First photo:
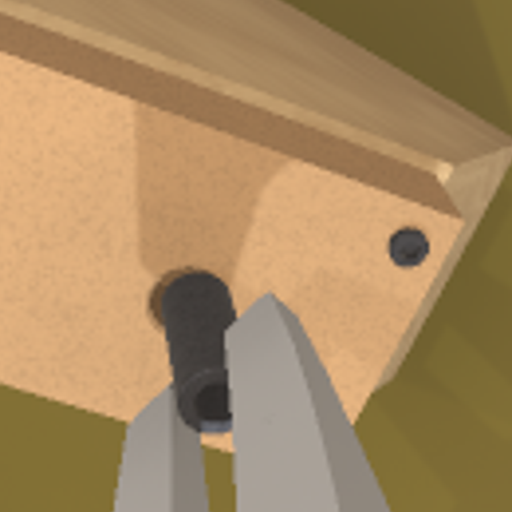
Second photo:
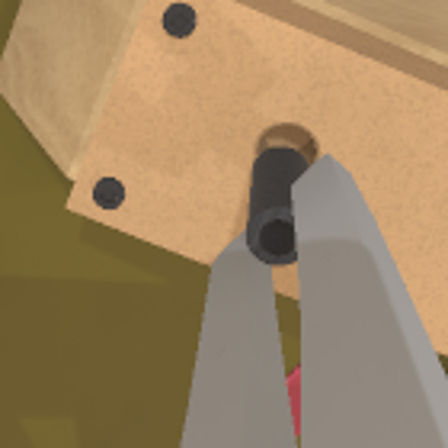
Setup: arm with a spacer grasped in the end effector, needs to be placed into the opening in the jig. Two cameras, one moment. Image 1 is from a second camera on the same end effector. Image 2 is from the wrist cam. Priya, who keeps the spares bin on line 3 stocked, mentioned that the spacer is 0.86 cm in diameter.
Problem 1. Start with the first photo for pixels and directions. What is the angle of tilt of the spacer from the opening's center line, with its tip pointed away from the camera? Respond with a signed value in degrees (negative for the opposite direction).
0.0

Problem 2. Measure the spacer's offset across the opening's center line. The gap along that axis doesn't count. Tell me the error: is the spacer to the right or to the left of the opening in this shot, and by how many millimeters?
To the right, 1 millimeter
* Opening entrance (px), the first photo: x=187, y=304
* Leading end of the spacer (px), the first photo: x=196, y=303
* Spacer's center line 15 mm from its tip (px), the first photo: x=211, y=371
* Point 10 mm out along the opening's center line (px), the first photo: x=195, y=347
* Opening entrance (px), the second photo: x=286, y=154
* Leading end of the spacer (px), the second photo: x=280, y=173
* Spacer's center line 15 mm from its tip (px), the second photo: x=279, y=217
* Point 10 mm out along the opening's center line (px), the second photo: x=286, y=181
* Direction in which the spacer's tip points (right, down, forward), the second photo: [0.05, -0.32, 0.95]
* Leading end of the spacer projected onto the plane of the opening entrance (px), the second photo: x=280, y=164
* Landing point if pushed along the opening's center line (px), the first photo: x=193, y=291
